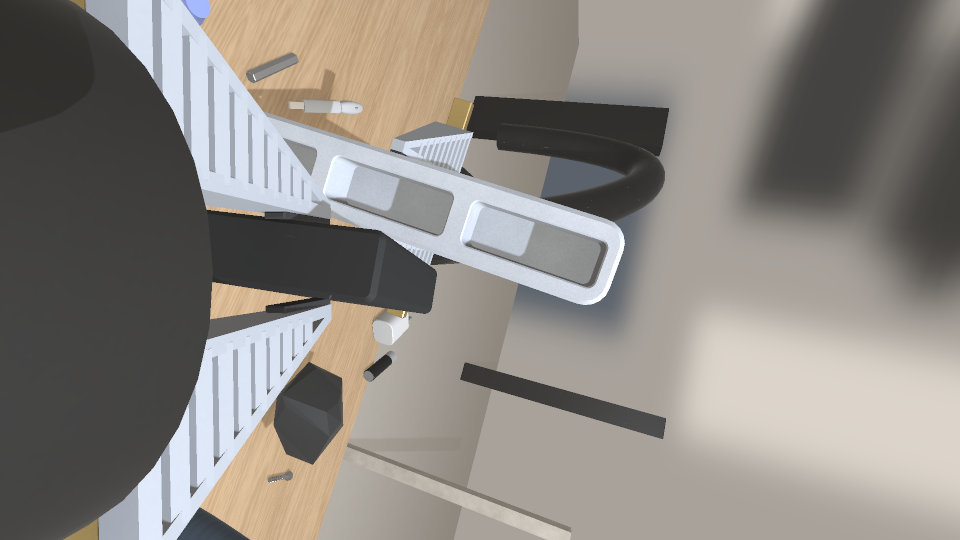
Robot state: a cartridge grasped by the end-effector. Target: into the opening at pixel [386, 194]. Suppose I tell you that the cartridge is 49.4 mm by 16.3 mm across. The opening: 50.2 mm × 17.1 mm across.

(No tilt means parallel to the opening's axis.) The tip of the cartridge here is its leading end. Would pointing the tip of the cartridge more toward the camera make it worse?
No
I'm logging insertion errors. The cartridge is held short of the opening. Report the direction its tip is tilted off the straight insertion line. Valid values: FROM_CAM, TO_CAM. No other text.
FROM_CAM
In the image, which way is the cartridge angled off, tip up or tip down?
Tip down
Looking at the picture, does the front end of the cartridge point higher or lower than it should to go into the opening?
lower
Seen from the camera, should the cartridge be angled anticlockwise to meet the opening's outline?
No
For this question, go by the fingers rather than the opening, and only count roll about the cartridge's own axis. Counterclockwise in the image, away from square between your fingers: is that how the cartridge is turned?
No
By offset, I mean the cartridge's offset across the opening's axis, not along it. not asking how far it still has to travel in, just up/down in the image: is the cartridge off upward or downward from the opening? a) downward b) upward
a
